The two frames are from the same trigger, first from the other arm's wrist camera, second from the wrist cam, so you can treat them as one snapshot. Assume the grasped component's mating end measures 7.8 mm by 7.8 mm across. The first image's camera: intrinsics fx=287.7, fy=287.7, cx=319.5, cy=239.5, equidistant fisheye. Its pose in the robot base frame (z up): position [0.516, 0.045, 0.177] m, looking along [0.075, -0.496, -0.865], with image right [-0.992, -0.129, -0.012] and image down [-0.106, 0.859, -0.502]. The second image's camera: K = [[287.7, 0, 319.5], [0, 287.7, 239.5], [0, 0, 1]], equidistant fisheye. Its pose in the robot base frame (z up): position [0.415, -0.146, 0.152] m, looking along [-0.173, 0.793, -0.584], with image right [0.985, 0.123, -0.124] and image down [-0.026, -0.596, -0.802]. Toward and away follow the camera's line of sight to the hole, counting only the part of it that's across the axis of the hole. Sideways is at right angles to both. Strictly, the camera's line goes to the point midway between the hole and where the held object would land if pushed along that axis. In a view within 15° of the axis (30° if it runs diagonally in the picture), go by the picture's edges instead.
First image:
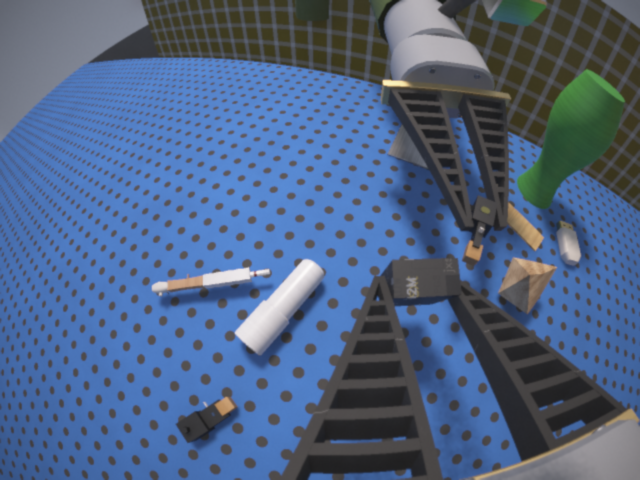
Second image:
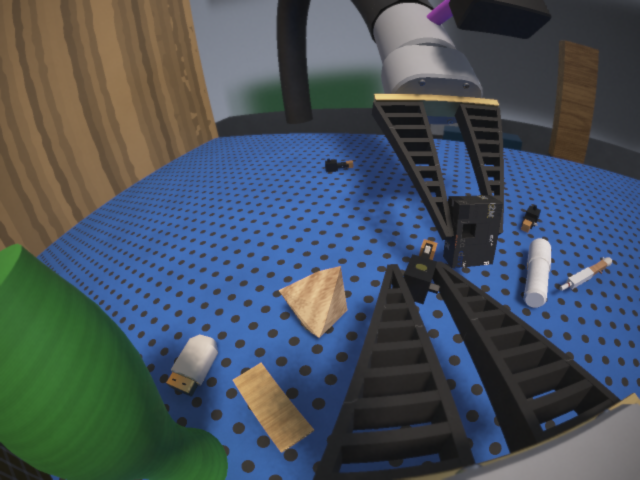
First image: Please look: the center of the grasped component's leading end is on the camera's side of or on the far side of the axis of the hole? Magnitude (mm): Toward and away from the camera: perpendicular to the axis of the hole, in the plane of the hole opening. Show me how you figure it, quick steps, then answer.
The first image: tip at [470, 261], hole at [429, 266]
The second image: tip at [429, 246], hole at [469, 231]
Let g be the gap along the axis, d the offset away from the first image's camera, and s the offset to the right in the first image
s ≈ 21.0 mm
In the first image it looks 0.6 mm out along the axis: 0.98 g - 0.21 d + 0.02 s = 0.6
In the second image it looks 21.2 mm across the axis (down is positive): 0.96 d + 0.28 s = 21.2
Solving: g = 3.6 mm, d = 16.0 mm
Answer: far side, 16.0 mm

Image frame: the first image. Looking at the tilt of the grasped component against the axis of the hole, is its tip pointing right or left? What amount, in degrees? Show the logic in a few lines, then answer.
Tip at [470, 261]
30 mm back along its center line: [481, 216]
If it were straight, that would be at [461, 208]
The difference has a component of 19.4 px right
At about 1.7 px/mm, that's 19.4 / 1.7 = 11.4 mm
Its rear end leans asin(11.4 / 30) = 22° that way, so its tip points left
Answer: left, 22°

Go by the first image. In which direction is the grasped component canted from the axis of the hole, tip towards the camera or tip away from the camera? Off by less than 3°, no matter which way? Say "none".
towards

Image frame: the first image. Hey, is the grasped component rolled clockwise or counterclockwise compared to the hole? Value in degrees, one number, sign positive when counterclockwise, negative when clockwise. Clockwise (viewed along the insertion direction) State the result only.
-8

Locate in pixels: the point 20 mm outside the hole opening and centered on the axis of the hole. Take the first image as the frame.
[425, 227]

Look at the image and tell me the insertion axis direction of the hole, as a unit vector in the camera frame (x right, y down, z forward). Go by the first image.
[-0.01, 0.95, -0.31]

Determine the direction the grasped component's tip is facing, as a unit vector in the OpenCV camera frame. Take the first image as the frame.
[-0.47, 0.81, -0.35]

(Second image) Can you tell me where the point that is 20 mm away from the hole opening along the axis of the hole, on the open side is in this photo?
[484, 246]

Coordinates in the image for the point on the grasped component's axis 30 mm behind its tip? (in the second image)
[417, 279]

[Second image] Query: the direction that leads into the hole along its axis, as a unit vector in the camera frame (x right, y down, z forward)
[0.03, -0.41, 0.91]

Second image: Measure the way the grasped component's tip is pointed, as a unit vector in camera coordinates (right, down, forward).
[0.48, -0.49, 0.73]

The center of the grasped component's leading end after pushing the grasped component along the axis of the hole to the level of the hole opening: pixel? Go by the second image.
[427, 243]

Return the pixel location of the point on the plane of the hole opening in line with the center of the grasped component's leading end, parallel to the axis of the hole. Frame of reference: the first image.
[470, 267]
